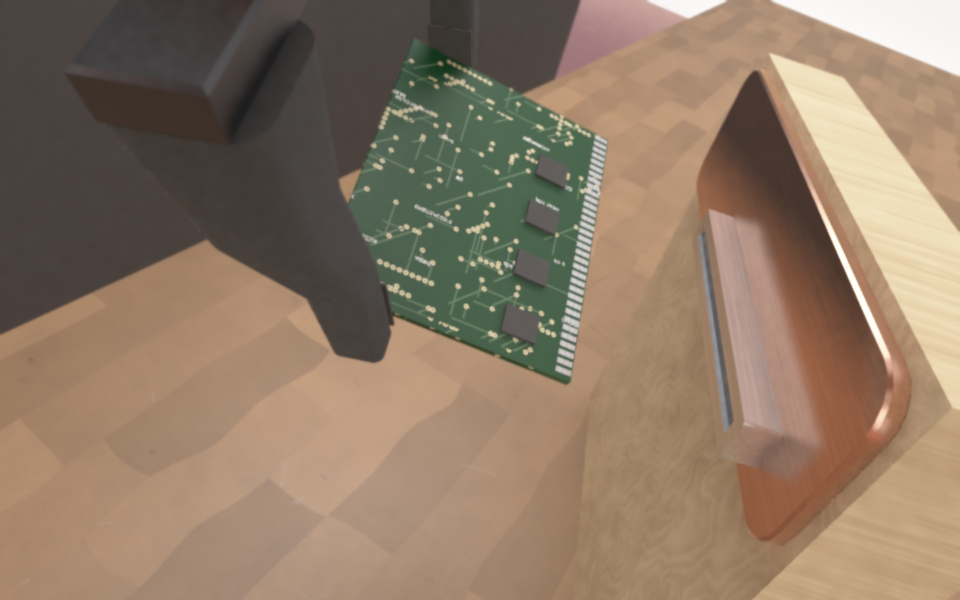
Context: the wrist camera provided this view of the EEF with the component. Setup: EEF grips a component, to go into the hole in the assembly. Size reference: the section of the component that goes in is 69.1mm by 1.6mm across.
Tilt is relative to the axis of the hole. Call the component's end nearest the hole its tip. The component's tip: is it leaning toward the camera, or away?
away
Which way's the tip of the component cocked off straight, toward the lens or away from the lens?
Away
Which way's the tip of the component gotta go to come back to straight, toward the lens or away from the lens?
Toward
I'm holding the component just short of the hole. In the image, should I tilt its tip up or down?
Up
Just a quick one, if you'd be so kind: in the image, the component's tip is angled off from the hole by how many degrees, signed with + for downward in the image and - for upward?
+6°
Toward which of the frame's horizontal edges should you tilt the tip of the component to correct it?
Toward the top edge
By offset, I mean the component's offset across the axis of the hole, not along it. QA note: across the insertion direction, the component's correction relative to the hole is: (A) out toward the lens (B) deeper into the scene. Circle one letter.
A
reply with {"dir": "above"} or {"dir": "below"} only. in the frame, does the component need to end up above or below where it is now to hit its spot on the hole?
{"dir": "below"}
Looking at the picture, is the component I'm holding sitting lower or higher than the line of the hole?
higher
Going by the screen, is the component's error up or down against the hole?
The error is up on the screen.
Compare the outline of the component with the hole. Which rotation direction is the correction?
Counterclockwise
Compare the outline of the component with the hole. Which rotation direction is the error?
Clockwise
